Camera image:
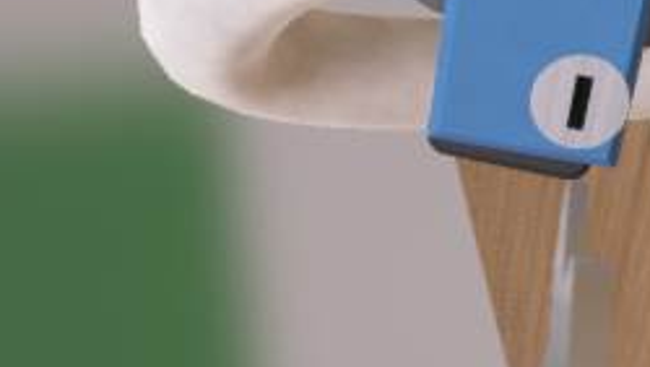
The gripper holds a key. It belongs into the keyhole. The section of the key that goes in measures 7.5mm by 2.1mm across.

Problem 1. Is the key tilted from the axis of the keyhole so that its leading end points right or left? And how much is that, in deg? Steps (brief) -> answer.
Leading end at (573, 199)
30 mm back along its center line: (562, 346)
If it were straight, that would be at (571, 349)
The difference has a component of 8.7 px left
At about 11.22 px/mm, that's 8.7 / 11.22 = 0.8 mm
Its rear end leans asin(0.8 / 30) = 2° that way, so its leading end points right
=> 2 degrees right
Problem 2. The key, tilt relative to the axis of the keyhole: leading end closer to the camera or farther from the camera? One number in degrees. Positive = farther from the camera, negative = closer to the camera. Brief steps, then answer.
If it were straight, the key would be seen about 26° from end-on
It's seen about 26° from end-on
Its rear end leans 26 - 26 = 0°
=> 0
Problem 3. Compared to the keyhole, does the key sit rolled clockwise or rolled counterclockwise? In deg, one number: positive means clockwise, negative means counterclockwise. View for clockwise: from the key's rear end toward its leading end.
2
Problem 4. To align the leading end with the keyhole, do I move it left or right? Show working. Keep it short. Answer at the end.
Leading end at (573, 199), keyhole at (579, 102)
Gap along the axis ≈ 30.6 mm
Pushed straight in, it lands at (574, 98)
Its miss has a component of 5.4 px left
Scale that way ≈ 7.43 px/mm
Offset = 5.4 / 7.43 = 0.7 mm
=> Right
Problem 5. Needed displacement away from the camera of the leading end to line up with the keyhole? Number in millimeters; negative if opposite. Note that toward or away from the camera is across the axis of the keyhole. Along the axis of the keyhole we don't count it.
0.6
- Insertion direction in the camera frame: [0.06, -0.51, 0.86]
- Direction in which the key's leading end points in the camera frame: [0.09, -0.50, 0.86]
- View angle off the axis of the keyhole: 22 degrees
